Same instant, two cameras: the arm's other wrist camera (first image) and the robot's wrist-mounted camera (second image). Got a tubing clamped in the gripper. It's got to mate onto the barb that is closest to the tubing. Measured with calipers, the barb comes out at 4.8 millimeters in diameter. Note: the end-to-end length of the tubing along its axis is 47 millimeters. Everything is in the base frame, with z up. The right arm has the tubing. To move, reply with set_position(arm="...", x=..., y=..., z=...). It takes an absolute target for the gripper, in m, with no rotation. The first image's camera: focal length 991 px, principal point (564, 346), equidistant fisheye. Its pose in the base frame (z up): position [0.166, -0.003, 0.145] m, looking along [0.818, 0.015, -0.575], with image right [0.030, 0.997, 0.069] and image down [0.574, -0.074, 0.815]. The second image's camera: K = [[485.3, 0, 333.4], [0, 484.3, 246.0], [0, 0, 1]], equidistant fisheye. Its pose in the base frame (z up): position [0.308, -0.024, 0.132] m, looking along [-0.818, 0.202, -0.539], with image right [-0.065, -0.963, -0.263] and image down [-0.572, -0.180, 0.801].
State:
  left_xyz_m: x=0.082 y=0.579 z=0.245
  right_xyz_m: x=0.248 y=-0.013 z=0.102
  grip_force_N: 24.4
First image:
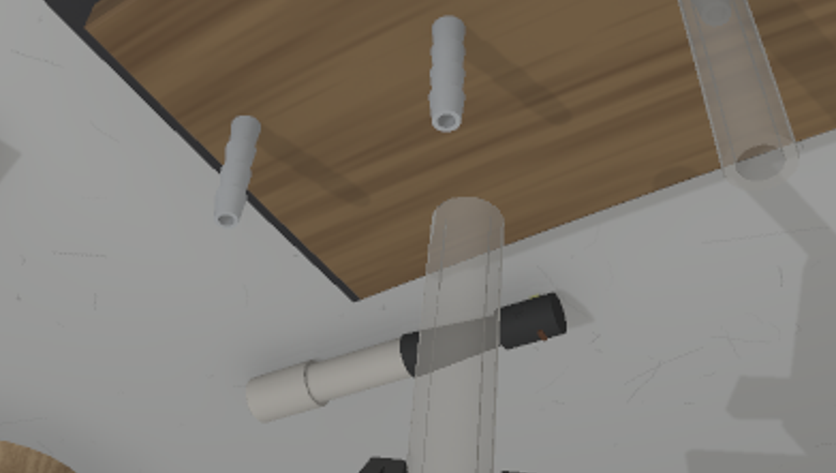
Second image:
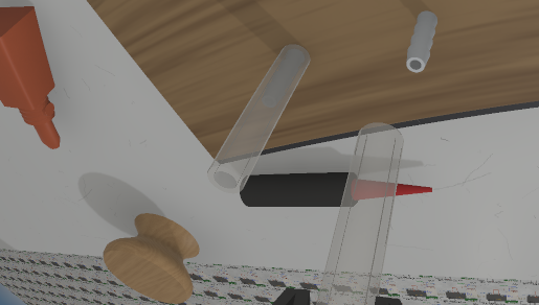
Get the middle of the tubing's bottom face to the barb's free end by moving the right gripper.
set_position(arm="right", x=0.251, y=-0.016, z=0.081)
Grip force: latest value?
24.4 N
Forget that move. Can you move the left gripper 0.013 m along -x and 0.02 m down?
set_position(arm="left", x=0.069, y=0.579, z=0.225)
